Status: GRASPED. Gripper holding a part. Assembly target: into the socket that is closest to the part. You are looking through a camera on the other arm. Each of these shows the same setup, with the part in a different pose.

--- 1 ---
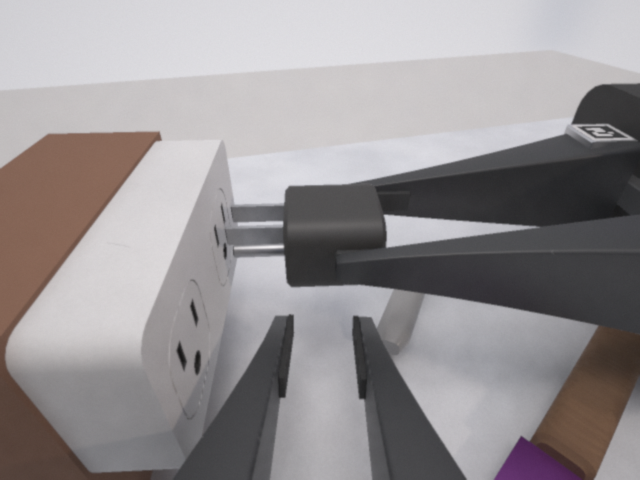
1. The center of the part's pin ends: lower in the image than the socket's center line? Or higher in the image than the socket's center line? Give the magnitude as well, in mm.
0.0 mm

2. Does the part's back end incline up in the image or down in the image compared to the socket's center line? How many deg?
0.0 degrees

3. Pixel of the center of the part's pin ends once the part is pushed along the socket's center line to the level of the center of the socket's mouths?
(222, 237)

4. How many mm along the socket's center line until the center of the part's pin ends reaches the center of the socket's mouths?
2.9 mm

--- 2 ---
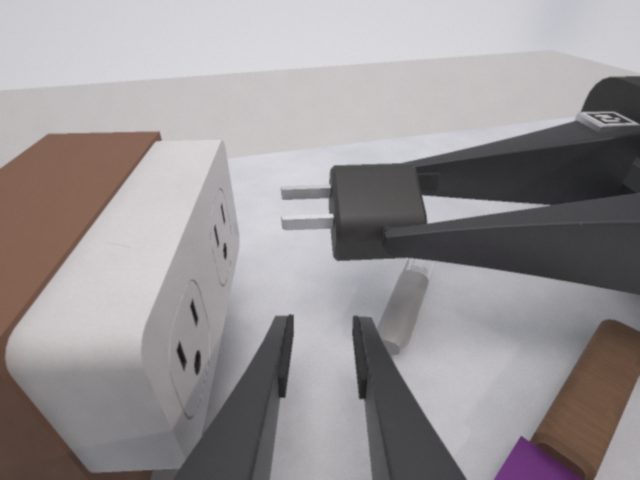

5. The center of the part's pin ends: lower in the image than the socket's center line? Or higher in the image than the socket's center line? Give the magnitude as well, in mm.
higher, 6.9 mm

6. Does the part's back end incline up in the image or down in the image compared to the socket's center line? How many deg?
up, 0.6 degrees

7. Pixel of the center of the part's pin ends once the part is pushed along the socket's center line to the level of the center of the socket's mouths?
(229, 217)

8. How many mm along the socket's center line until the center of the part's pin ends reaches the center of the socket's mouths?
19.2 mm

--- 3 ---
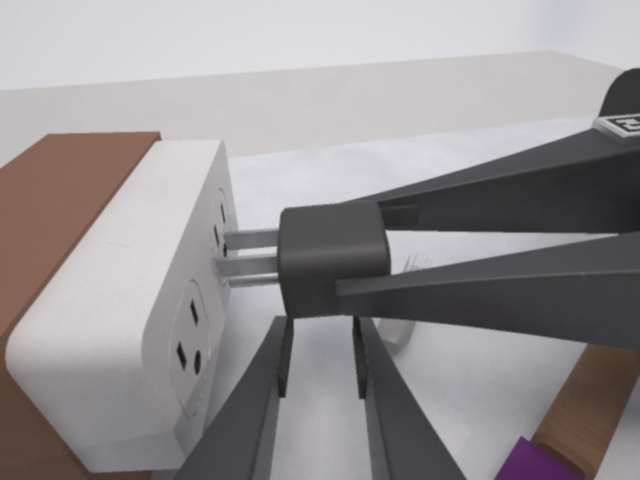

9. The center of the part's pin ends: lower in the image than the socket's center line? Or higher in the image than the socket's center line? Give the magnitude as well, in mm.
lower, 9.6 mm

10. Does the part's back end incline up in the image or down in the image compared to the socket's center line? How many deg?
up, 3.0 degrees

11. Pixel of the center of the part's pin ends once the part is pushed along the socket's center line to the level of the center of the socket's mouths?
(217, 267)

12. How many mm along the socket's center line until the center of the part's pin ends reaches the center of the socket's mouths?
2.6 mm
